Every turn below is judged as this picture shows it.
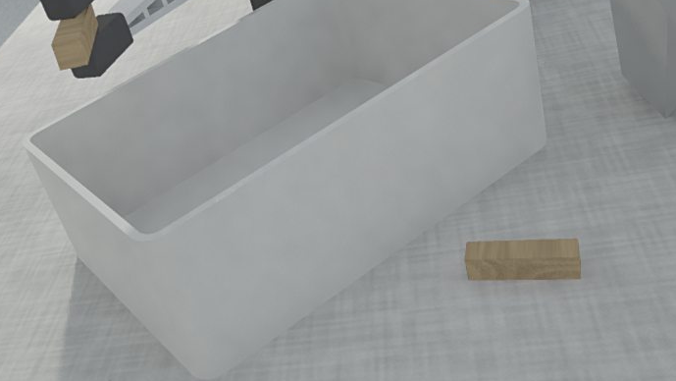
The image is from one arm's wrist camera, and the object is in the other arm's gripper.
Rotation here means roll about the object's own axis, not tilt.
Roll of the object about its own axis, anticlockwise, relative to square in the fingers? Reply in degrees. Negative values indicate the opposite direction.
-5
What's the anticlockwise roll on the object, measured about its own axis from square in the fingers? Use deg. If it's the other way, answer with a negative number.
-5
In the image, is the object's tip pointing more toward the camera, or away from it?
Toward
